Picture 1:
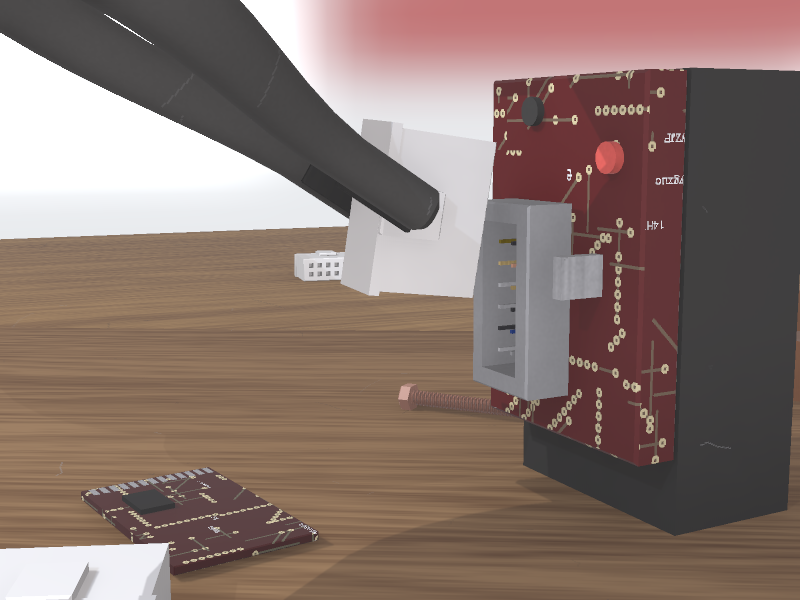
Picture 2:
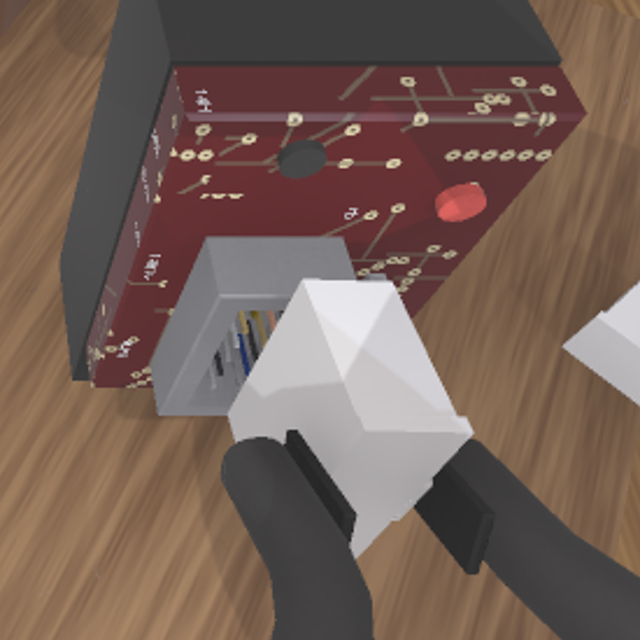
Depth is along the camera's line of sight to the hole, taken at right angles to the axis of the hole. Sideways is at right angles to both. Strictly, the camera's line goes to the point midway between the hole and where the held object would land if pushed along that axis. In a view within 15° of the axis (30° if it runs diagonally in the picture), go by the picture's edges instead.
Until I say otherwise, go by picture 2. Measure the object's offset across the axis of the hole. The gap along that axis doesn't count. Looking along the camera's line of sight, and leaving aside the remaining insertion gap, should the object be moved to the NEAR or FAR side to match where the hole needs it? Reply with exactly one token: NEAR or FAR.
FAR
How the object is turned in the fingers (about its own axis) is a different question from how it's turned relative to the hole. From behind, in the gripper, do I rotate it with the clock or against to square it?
against
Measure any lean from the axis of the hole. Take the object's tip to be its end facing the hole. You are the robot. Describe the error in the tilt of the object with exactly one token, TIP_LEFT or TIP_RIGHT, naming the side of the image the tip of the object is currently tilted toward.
TIP_LEFT
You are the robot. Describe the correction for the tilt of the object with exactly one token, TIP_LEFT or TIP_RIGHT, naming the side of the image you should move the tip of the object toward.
TIP_RIGHT
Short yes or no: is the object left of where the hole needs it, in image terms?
No
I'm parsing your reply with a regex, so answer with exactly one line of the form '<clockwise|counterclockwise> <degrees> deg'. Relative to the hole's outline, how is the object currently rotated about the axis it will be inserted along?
clockwise 3 deg
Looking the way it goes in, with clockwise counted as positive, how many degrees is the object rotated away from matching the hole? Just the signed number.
+3
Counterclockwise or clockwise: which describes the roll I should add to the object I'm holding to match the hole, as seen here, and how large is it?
Counterclockwise, 3°.
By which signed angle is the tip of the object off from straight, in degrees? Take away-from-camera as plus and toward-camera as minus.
+7°
